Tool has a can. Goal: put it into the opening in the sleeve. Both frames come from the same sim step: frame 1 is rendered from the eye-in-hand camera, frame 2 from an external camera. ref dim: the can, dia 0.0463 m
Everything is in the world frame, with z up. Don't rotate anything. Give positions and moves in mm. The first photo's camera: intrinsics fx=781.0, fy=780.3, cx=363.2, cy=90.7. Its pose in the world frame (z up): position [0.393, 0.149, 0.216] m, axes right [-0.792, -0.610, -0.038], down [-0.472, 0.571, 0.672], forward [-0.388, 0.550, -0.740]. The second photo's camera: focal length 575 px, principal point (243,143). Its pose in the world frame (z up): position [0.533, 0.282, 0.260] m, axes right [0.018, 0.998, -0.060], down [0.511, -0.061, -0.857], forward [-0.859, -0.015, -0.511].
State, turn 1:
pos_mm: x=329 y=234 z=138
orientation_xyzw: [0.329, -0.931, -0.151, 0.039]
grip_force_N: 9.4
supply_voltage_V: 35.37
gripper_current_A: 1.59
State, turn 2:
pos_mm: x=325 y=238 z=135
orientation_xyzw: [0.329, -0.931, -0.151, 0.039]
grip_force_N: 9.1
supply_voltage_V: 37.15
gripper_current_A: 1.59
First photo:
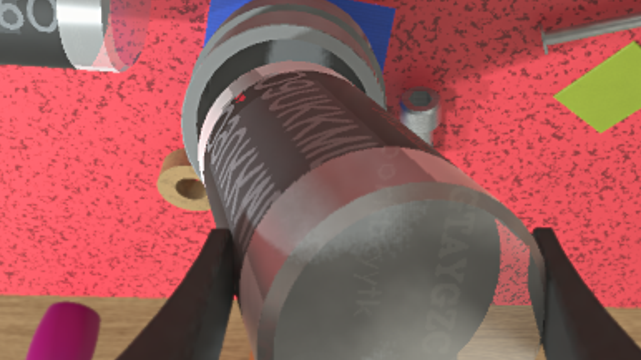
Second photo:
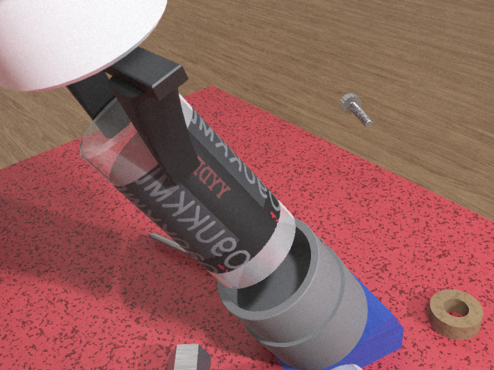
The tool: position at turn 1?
x=329 y=234 z=138
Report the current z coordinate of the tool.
135
